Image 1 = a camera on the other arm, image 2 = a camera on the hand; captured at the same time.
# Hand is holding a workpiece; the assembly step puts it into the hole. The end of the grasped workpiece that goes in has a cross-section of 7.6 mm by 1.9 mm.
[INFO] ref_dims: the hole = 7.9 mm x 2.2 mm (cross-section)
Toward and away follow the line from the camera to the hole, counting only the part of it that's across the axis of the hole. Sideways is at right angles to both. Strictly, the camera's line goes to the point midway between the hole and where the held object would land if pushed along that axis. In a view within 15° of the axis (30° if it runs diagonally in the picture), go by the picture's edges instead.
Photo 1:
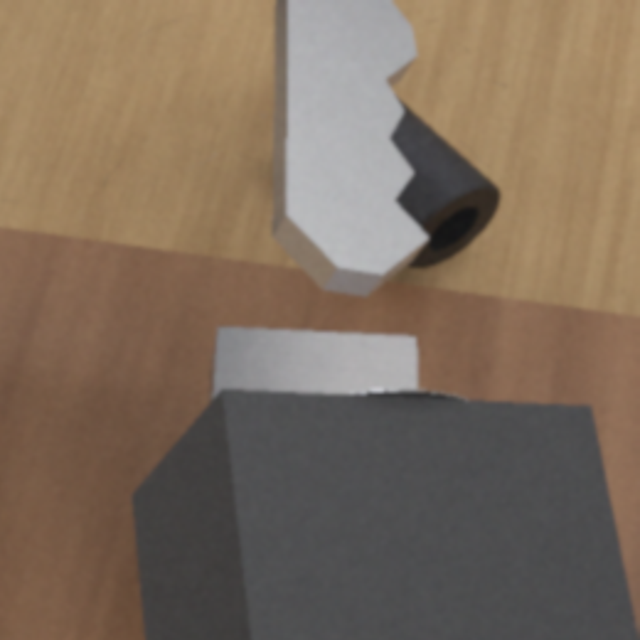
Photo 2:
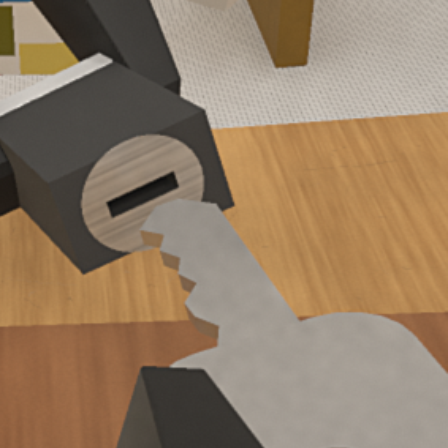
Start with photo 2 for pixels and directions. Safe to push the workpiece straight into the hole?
Not yet. Tilt the workpiece's tail end 11° up in the image, pivoting on its tip. Move the workpiece 2 mm away from the camera. Then slide it straight in.

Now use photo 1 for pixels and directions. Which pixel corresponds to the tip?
(352, 282)

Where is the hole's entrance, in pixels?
(346, 453)

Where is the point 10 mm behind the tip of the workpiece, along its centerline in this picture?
(350, 139)

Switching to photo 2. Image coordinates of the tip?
(169, 210)

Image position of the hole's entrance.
(142, 194)

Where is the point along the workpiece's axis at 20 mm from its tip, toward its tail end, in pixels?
(241, 324)

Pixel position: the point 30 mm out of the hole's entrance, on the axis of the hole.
(292, 311)

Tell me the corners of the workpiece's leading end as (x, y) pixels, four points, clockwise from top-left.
(155, 206), (178, 198), (182, 213), (159, 221)

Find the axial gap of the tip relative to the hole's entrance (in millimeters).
9 mm

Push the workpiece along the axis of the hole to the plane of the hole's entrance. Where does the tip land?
(132, 181)

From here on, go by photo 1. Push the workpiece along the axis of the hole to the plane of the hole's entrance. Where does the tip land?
(375, 436)
